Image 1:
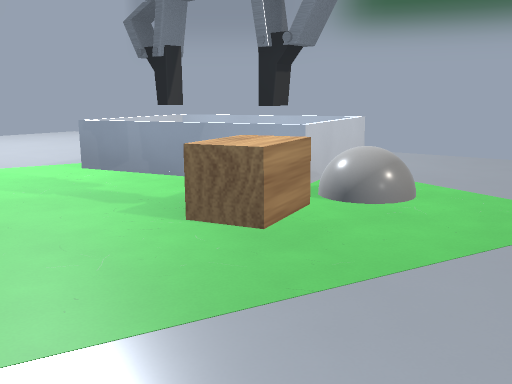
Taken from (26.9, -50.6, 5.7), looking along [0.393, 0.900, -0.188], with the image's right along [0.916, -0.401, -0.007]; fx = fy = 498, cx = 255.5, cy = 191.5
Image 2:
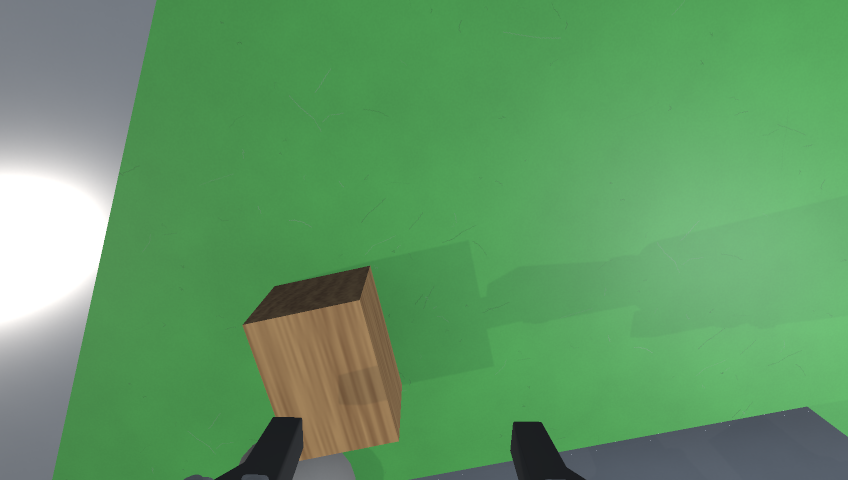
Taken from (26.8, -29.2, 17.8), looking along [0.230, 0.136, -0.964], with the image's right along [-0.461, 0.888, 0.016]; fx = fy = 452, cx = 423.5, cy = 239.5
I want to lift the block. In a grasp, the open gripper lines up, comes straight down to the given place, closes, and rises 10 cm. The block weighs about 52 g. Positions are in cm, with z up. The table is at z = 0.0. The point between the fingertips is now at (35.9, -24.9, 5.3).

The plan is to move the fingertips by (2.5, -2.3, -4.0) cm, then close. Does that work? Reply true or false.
true

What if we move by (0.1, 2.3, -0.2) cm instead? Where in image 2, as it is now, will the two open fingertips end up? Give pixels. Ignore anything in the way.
(366, 456) and (566, 460)

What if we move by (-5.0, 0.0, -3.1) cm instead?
(378, 271) and (562, 276)

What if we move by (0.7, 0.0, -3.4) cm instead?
(316, 387) and (485, 391)

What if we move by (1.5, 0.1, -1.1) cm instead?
(297, 445) and (487, 448)

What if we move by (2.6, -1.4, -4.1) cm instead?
(271, 400) and (432, 403)

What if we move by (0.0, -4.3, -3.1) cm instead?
(216, 332) and (396, 336)
